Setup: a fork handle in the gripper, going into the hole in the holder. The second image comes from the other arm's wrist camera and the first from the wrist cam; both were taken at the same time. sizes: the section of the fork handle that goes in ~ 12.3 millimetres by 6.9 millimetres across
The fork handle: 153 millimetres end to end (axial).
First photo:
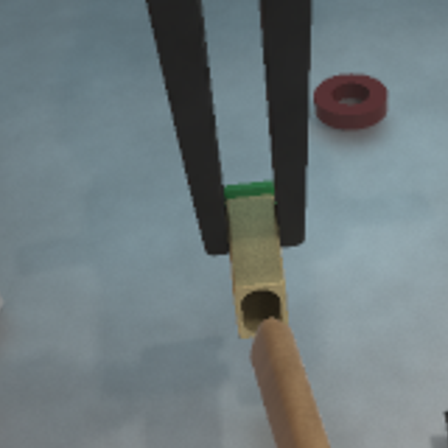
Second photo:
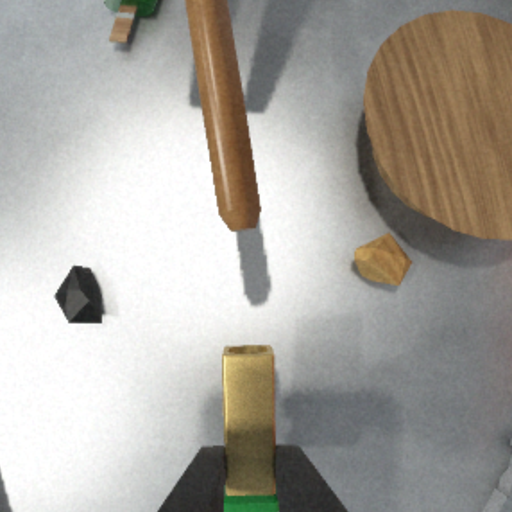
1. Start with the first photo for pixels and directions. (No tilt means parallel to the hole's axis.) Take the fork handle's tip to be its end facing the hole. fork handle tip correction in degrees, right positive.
8
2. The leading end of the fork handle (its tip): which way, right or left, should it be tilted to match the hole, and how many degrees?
Right, 8°
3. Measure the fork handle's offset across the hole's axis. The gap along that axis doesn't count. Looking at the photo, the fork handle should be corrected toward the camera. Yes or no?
No
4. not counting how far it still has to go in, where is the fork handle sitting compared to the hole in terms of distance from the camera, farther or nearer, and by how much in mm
nearer, 22.7 mm
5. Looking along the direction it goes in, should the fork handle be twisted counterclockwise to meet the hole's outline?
Yes.
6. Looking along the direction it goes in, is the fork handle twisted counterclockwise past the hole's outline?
No.
